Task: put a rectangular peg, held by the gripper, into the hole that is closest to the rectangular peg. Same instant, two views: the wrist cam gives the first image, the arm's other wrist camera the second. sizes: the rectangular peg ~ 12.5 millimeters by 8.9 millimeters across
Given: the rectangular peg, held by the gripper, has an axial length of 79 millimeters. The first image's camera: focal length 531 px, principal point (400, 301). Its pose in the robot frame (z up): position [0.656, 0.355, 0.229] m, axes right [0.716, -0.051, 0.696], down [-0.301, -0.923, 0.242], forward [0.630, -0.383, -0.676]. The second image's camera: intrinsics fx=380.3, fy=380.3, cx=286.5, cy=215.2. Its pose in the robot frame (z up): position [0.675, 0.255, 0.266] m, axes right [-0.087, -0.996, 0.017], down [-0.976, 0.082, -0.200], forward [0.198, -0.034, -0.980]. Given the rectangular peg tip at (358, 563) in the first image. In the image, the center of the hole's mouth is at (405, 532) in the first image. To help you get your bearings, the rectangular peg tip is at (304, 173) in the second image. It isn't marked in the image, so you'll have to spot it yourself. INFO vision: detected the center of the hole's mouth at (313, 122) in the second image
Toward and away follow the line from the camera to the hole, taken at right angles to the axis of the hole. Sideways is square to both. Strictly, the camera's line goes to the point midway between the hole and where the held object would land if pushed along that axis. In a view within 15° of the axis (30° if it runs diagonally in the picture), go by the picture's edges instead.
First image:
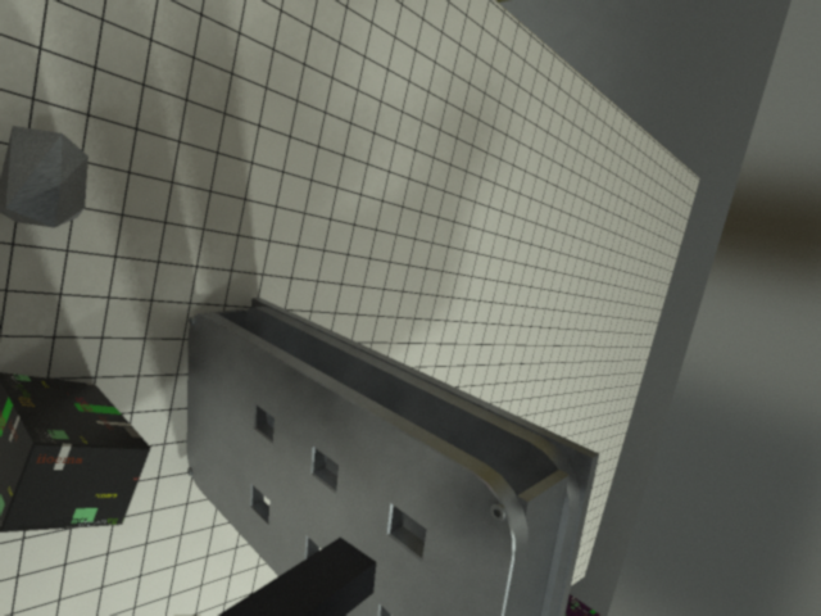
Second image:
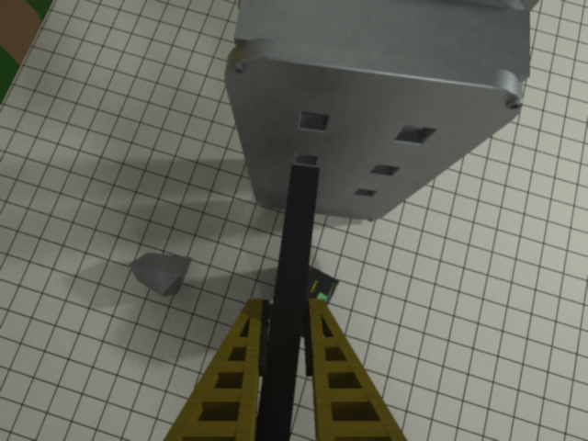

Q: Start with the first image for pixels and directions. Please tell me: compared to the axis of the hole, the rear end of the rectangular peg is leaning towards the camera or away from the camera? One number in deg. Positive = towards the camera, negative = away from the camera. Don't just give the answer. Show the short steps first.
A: If it were straight, the rectangular peg would be seen about 58° from end-on
It's seen about 54° from end-on
Its rear end leans 58 - 54 = 4° towards the camera, so its tip points away from the camera
Answer: +4
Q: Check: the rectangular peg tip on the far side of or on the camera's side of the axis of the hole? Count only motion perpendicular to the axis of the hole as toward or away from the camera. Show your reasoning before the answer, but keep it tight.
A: The first image: tip at (358, 563), hole at (405, 532)
The second image: tip at (304, 173), hole at (313, 122)
Let g be the gap along the axis, d the offset away from the first image's camera, and s the offset downward in the first image
s ≈ 0.9 mm
In the first image it looks 13.9 mm out along the axis: 0.79 g + 0.61 d = 13.9
In the second image it looks -0.9 mm across the axis (right is positive): 0.74 d + 0.67 s = -0.9
Solving: g = 19.2 mm, d = -2.0 mm
Answer: camera's side
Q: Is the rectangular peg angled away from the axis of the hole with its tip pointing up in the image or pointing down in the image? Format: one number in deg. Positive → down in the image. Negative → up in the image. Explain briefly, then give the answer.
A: Tip at (358, 563)
20 mm back along its center line: (296, 607)
If it were straight, that would be at (290, 601)
The difference has a component of 7.9 px down in the image
At about 4.86 px/mm, that's 7.9 / 4.86 = 1.6 mm
Its rear end leans asin(1.6 / 20) = 5° that way, so its tip points up in the image
Answer: -5
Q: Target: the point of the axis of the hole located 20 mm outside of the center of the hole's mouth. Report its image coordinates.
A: (350, 563)
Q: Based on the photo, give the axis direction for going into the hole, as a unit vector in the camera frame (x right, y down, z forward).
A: [0.71, -0.09, 0.70]
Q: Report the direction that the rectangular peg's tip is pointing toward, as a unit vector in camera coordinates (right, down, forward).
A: [0.63, -0.12, 0.77]
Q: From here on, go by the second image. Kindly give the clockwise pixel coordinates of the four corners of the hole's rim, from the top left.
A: (301, 112), (329, 115), (325, 132), (299, 128)
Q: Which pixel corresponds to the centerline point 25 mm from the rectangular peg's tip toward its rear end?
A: (295, 247)
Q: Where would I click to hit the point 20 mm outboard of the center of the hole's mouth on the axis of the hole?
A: (306, 178)
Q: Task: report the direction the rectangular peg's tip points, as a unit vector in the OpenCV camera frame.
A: [0.13, -0.94, 0.30]
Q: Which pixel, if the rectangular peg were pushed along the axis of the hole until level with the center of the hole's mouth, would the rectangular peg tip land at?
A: (311, 119)
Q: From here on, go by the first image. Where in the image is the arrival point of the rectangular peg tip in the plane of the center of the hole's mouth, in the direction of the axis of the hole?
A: (411, 532)
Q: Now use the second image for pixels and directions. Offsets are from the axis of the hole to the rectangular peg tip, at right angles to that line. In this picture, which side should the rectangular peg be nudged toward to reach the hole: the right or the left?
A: It should be nudged toward the right.
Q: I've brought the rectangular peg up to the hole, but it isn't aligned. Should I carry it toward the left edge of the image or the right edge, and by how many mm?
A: The right edge, 0.9 mm
